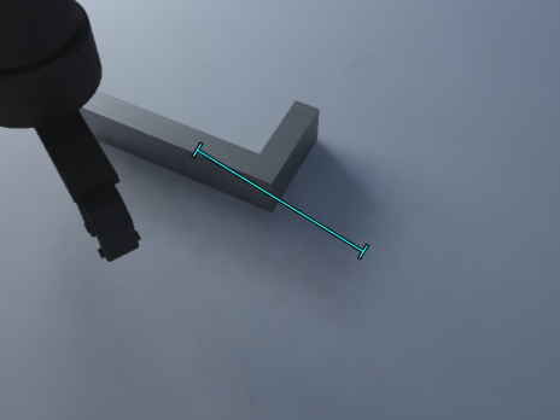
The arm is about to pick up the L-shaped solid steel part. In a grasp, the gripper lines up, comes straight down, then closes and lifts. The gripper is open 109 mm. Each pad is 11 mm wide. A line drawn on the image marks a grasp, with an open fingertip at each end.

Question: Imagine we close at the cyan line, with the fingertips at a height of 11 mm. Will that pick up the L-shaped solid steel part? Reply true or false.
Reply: false
